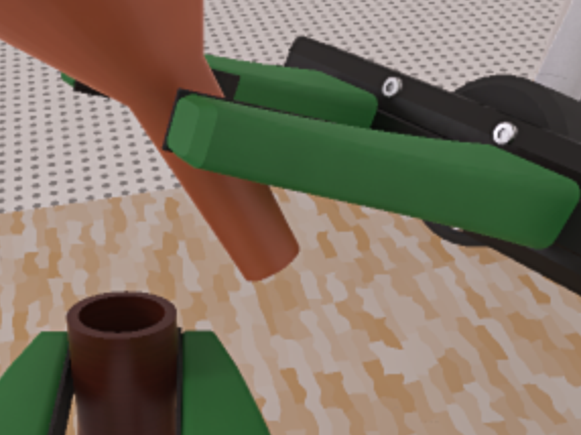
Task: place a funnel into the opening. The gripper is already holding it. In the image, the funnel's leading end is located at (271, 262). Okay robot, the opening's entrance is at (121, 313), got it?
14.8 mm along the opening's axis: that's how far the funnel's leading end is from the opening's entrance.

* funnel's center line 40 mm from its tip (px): (153, 61)
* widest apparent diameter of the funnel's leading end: 63 px
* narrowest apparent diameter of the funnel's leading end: 22 px
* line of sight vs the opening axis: 65 degrees
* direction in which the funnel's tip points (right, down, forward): [0.52, 0.74, 0.43]
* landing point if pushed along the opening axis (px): (267, 333)
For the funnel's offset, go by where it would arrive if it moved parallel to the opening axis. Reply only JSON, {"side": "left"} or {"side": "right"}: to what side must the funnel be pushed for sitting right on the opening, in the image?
{"side": "left"}
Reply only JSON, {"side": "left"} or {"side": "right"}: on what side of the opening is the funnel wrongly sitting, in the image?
{"side": "right"}
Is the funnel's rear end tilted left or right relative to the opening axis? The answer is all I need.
left
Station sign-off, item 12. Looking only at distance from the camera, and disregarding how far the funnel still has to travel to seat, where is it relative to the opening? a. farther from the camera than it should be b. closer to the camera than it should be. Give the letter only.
b
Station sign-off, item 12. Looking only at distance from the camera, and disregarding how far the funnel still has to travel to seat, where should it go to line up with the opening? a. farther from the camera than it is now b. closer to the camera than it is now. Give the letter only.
a
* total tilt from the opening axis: 32 degrees
